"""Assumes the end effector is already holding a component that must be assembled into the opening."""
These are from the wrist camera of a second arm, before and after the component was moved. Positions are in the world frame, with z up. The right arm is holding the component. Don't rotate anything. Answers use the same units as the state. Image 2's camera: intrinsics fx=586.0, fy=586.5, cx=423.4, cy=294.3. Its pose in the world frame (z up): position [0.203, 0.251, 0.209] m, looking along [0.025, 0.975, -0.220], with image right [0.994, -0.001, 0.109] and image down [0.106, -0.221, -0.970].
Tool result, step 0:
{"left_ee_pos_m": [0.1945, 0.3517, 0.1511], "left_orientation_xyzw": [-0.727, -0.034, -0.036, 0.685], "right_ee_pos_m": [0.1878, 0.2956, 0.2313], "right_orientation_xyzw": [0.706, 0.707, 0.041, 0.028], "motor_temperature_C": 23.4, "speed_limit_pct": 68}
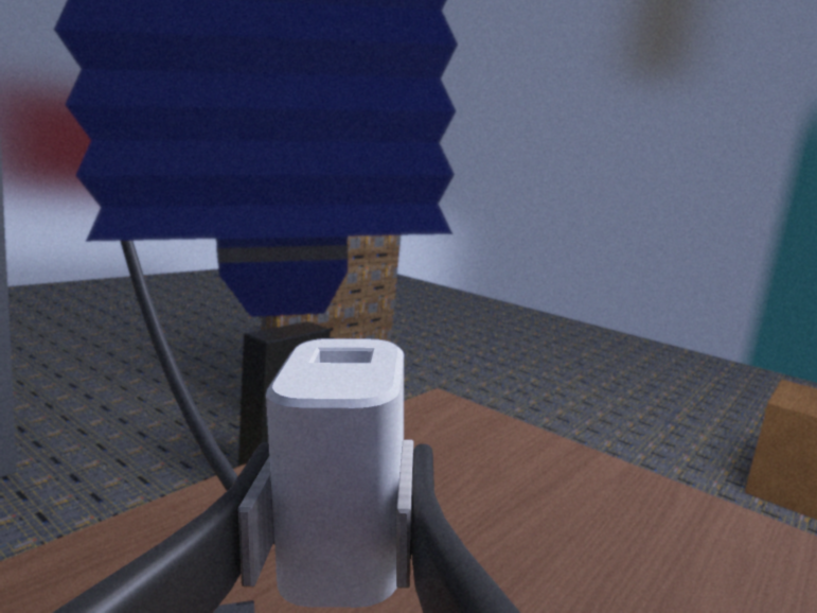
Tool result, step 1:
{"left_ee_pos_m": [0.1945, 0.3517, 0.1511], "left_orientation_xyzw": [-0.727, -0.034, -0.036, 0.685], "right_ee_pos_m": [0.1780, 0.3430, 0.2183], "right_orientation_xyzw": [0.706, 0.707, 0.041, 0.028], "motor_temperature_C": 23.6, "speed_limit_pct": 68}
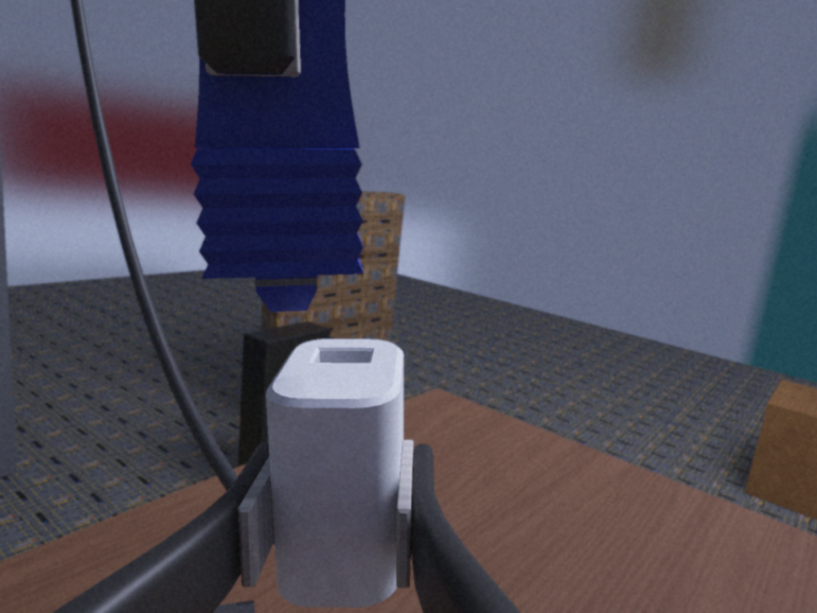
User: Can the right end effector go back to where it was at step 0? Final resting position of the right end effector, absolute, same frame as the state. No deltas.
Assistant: [0.1878, 0.2956, 0.2313]
